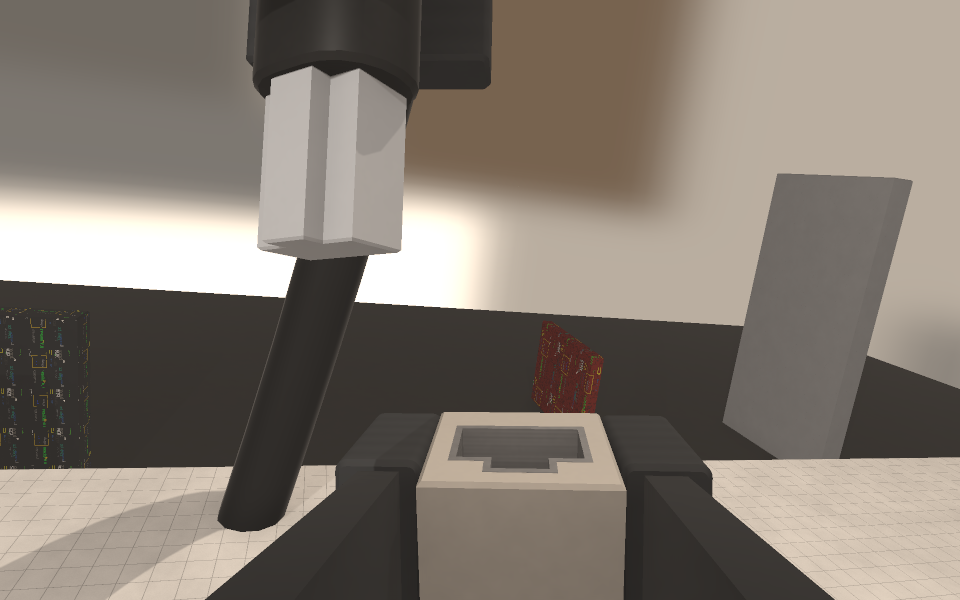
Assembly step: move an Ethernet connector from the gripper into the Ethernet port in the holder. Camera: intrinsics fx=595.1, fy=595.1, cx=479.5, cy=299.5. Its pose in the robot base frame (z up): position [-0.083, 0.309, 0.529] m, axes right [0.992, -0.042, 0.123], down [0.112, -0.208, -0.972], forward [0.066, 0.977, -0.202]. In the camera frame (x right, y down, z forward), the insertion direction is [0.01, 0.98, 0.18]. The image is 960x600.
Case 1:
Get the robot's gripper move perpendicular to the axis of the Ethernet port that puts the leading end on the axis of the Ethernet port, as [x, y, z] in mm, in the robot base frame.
[17.4, -0.7, 2.4]
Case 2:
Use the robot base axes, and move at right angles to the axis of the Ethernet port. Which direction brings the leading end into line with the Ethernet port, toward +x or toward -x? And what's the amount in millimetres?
+x, 17 mm
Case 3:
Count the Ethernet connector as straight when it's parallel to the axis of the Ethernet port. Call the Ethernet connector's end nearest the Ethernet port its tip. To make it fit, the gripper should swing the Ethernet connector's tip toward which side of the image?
Right
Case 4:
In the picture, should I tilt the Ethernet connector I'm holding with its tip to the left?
No
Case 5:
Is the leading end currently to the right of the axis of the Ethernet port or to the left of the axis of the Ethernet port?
left
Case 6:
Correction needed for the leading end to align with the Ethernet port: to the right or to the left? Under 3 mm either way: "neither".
right
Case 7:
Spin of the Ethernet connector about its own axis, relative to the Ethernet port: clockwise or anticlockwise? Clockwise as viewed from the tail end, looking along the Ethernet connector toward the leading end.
clockwise
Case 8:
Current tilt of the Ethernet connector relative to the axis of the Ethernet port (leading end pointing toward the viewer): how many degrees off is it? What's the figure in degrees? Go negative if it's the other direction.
+15.5
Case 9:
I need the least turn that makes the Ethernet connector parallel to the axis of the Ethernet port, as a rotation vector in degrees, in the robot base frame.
[15, -3, 2]
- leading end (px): (328, 251)
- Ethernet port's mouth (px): (519, 442)
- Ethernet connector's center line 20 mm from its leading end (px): (338, 44)
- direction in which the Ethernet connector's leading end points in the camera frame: [-0.02, 1.00, -0.10]
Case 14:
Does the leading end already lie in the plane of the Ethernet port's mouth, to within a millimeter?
no
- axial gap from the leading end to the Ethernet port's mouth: 19 mm
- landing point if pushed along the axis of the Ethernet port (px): (340, 445)
